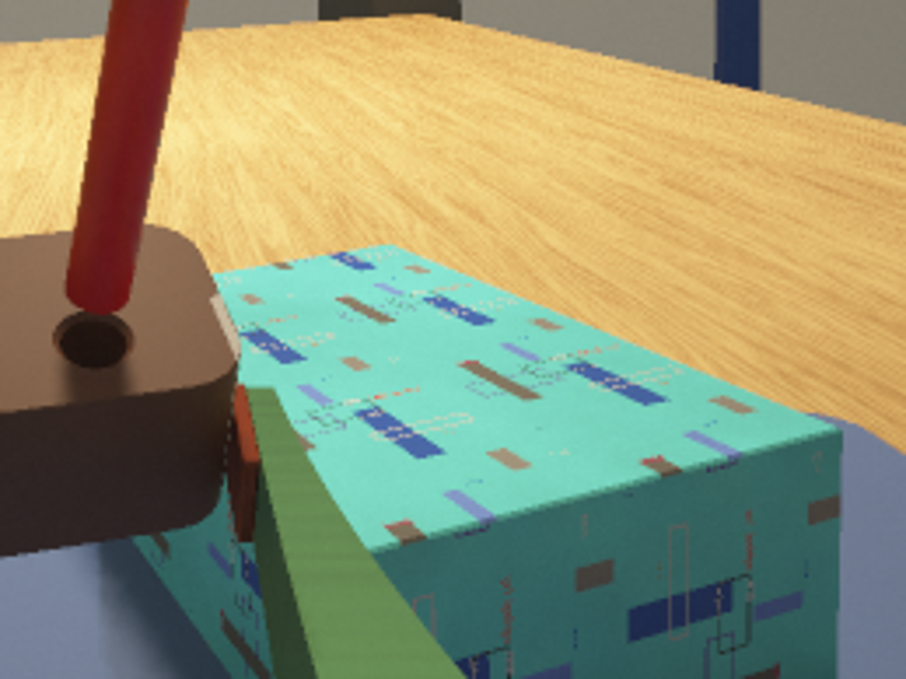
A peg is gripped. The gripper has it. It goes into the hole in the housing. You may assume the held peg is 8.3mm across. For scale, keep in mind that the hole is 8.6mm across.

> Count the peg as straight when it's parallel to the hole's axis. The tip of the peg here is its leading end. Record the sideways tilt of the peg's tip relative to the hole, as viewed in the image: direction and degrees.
Left, 6°

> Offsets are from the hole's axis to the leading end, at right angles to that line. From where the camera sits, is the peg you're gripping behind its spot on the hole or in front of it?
Behind

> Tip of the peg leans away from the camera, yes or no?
No

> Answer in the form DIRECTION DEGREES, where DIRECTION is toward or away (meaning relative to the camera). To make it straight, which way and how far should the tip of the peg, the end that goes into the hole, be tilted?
away 2

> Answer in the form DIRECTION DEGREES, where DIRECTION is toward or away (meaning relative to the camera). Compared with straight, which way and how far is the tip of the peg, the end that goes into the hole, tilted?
toward 2
